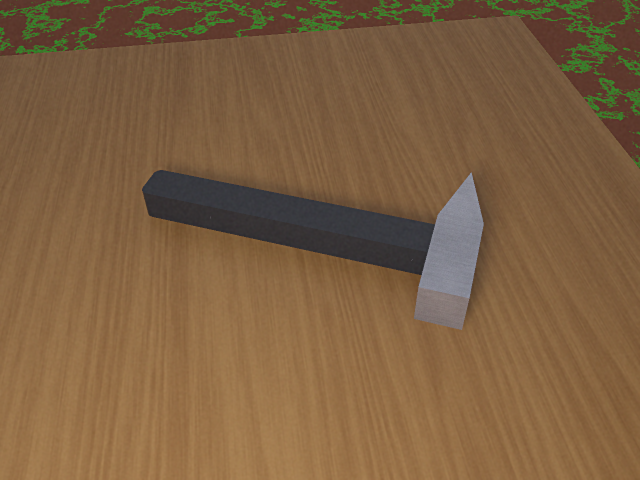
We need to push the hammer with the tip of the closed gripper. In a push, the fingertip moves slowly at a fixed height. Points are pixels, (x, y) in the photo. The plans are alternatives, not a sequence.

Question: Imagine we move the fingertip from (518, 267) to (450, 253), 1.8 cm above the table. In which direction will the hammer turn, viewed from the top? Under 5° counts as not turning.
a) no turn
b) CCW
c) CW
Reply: a

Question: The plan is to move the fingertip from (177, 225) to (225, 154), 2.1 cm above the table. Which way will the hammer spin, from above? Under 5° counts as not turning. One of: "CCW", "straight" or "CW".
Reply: CW

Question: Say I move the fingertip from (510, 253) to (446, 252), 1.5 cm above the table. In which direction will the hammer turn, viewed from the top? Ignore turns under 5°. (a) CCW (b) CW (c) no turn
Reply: c
